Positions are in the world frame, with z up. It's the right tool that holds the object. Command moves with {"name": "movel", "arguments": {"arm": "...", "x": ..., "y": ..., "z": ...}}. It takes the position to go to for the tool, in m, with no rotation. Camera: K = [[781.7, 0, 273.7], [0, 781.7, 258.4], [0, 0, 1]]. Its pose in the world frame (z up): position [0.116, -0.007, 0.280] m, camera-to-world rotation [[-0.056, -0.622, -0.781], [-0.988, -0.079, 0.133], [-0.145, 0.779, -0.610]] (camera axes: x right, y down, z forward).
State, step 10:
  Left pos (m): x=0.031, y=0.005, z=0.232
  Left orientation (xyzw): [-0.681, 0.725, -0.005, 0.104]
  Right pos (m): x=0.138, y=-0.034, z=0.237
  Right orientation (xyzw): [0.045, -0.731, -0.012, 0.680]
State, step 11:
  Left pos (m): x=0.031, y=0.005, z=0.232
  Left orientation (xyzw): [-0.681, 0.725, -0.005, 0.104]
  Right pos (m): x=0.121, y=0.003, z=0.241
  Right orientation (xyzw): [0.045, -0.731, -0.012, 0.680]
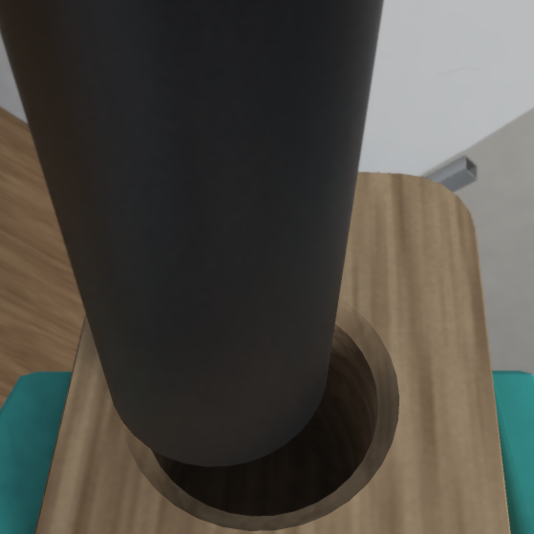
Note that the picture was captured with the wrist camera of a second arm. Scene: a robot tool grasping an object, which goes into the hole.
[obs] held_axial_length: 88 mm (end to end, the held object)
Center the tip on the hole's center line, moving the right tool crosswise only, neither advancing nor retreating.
{"name": "movel", "arguments": {"arm": "right", "x": 0.121, "y": -0.001, "z": 0.241}}
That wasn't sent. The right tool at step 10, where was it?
x=0.138, y=-0.034, z=0.237
